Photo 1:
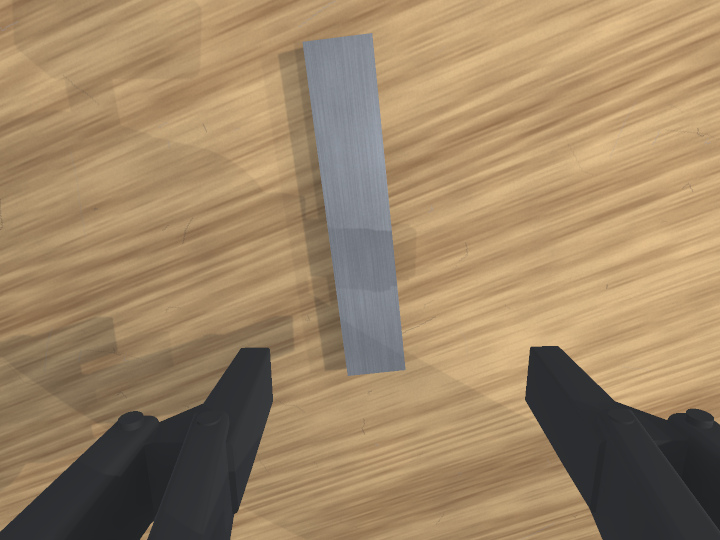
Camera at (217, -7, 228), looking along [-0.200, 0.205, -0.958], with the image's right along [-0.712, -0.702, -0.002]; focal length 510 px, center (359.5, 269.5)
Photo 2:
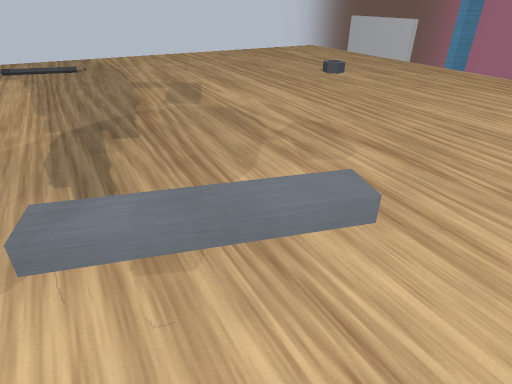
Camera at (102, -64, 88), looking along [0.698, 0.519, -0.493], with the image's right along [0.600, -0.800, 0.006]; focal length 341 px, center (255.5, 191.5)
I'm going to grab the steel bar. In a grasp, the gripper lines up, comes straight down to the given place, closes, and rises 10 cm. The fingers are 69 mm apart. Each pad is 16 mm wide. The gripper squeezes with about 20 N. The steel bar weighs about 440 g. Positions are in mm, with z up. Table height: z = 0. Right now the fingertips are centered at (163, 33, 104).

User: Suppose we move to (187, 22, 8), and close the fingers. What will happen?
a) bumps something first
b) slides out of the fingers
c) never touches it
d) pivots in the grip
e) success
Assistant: e

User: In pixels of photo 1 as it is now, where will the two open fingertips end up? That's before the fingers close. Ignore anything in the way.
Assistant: (285, 218) and (443, 217)

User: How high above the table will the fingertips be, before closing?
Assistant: 8 mm

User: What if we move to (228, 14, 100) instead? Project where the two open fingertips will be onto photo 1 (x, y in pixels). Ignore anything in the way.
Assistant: (127, 148) and (410, 146)

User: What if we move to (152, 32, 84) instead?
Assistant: (311, 363) and (534, 362)

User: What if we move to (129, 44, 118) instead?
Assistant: (331, 513) and (597, 512)

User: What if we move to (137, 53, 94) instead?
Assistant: (297, 457) and (523, 456)

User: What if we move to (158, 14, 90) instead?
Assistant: (335, 322) and (574, 321)

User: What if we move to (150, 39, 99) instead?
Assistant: (294, 408) and (535, 407)

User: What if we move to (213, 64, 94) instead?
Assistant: (72, 316) and (317, 314)

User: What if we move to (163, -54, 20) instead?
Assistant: (456, 129) and (632, 127)
